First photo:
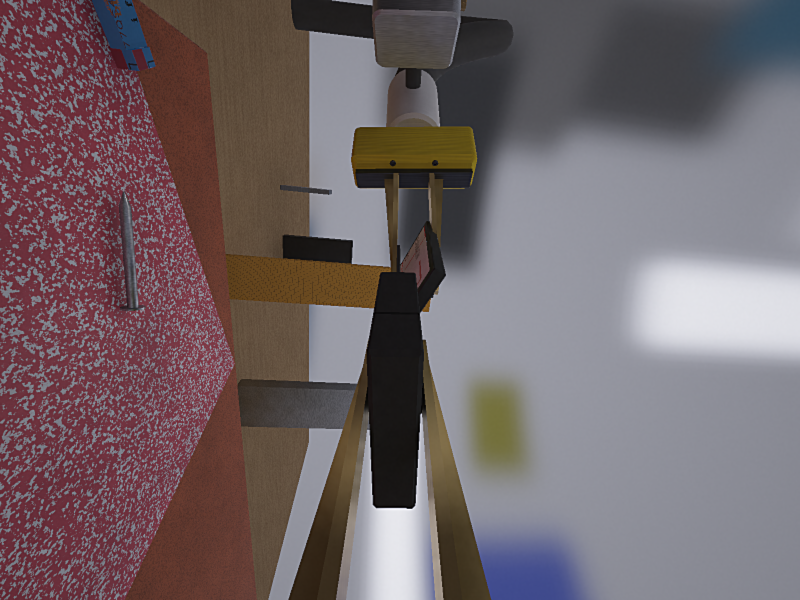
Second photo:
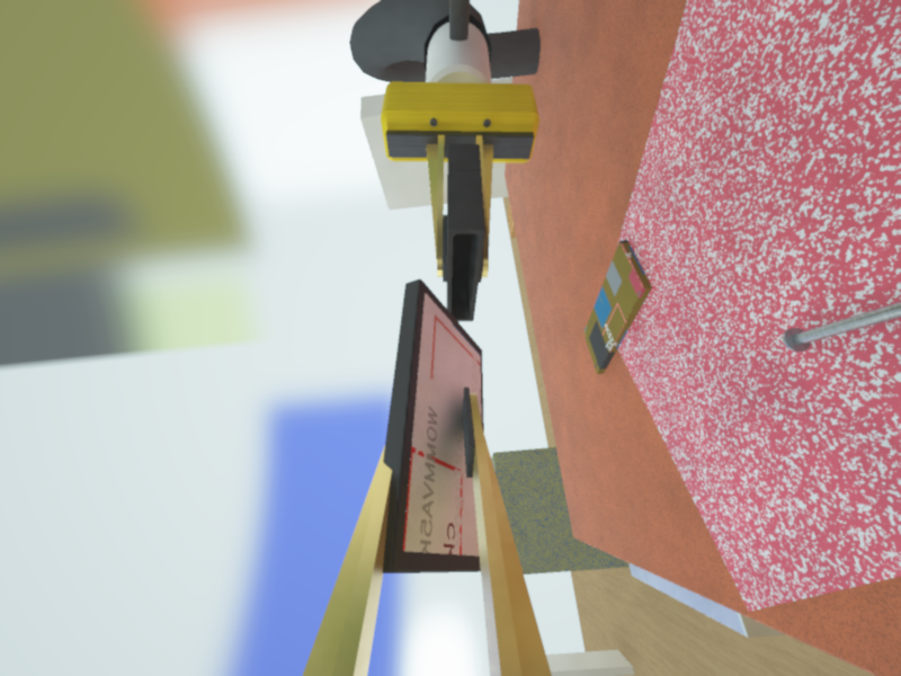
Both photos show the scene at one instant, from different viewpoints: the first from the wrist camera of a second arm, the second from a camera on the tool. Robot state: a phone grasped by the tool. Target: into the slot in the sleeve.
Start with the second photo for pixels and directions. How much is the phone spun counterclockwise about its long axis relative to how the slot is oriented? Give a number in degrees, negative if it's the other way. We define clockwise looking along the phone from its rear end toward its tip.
28
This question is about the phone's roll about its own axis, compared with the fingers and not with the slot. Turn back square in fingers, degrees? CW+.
+29°
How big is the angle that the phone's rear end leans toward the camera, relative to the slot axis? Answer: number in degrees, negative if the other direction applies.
2
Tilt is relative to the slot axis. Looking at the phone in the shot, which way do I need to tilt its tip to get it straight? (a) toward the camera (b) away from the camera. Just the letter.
a
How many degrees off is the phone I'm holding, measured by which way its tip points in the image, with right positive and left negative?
2°
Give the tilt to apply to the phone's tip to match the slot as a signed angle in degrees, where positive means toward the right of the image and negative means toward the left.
-2°
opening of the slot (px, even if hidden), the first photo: [397, 339]
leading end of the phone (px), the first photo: [410, 316]
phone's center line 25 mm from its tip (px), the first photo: [410, 295]
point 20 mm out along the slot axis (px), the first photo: [397, 319]
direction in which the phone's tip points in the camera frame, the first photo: [-0.04, 0.47, -0.88]
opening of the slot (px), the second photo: [462, 283]
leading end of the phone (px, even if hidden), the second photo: [448, 320]
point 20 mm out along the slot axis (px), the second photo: [463, 317]
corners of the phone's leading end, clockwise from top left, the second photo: [406, 283], [420, 278], [481, 349], [470, 352]
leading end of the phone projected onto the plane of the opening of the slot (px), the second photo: [448, 282]
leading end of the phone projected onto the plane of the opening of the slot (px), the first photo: [411, 338]
